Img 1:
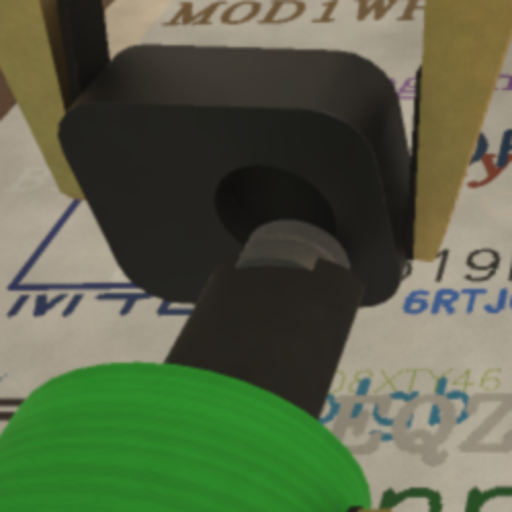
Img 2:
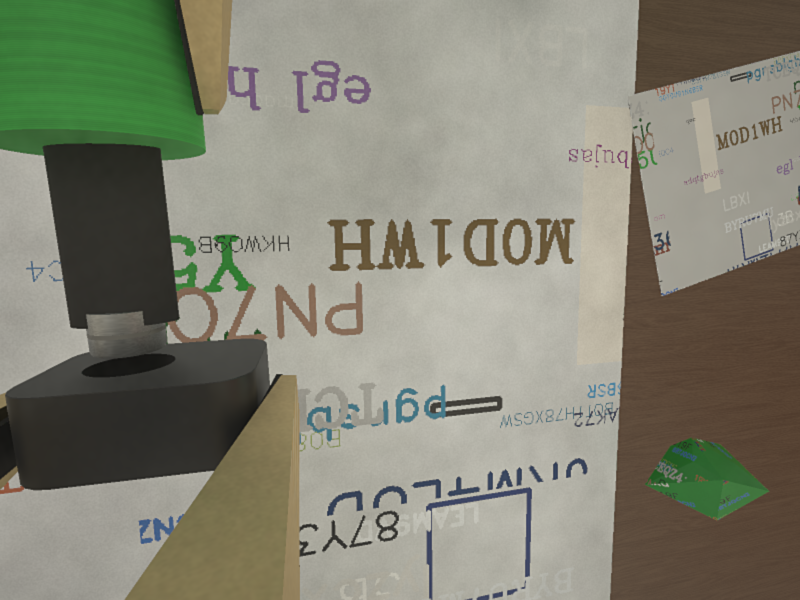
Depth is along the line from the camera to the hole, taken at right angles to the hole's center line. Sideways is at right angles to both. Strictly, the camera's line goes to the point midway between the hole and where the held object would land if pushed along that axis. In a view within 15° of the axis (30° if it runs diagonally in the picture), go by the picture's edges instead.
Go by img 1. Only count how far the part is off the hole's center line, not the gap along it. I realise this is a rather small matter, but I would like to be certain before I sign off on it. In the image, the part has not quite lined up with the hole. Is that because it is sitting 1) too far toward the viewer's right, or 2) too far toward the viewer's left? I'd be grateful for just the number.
1

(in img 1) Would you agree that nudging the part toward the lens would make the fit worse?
No

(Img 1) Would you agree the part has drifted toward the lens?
No

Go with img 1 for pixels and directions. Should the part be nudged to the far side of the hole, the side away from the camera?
No
